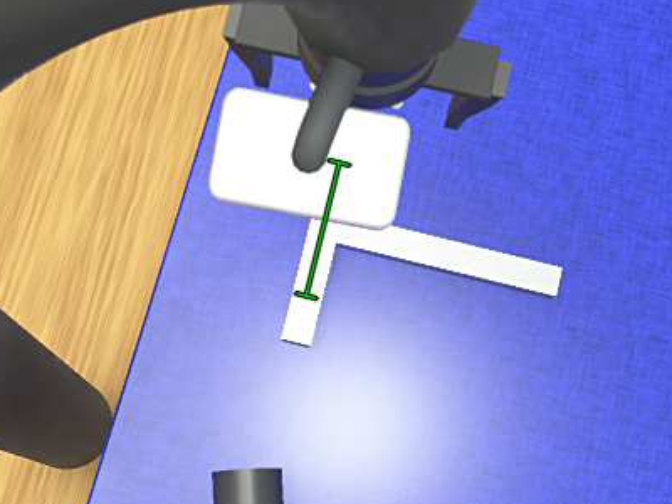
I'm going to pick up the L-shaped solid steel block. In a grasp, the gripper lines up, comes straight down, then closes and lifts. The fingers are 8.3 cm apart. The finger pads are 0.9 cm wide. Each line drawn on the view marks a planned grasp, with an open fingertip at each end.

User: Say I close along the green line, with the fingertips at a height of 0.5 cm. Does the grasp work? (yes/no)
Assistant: no
